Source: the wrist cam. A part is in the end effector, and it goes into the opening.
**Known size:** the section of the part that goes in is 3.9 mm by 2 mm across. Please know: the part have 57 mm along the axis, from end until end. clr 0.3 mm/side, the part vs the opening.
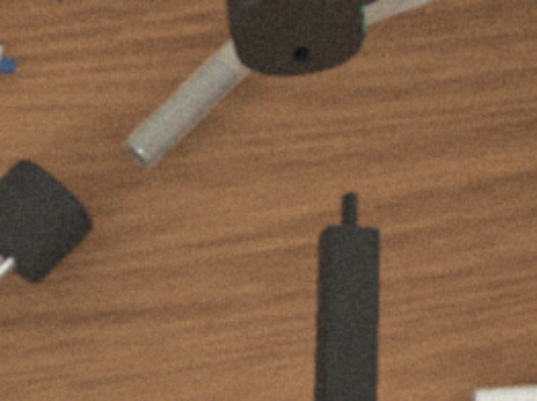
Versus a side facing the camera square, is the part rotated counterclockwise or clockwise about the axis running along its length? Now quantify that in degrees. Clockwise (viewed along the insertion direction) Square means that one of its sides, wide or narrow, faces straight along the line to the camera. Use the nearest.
Can't tell exactly from this view: probably between 18.0 degrees clockwise and 14.0 degrees counterclockwise. I'd look again from closer, or from another side.
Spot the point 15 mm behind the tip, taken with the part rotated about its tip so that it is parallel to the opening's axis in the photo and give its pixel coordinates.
(368, 306)
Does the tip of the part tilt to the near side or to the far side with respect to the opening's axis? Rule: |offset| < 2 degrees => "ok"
Near side
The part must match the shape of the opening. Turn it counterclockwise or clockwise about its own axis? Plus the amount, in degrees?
Unclear from this view: somewhere between 5.0 degrees counterclockwise and 37.0 degrees counterclockwise. I'd look again from closer, or from another side.
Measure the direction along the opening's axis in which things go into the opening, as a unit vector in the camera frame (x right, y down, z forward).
[-0.16, -0.95, 0.28]
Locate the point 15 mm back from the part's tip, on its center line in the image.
(347, 309)
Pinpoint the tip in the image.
(349, 196)
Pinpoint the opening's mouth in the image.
(301, 55)
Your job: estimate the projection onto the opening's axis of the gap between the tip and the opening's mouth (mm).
22.0 mm
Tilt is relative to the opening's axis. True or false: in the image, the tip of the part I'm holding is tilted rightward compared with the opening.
True
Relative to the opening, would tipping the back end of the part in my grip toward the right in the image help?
Yes
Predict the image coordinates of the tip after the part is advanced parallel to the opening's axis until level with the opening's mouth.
(324, 46)
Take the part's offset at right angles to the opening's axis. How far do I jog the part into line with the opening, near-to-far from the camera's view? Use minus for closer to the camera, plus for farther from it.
+1.6 mm
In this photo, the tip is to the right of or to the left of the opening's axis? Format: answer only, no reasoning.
Right
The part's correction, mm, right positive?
-3.3 mm
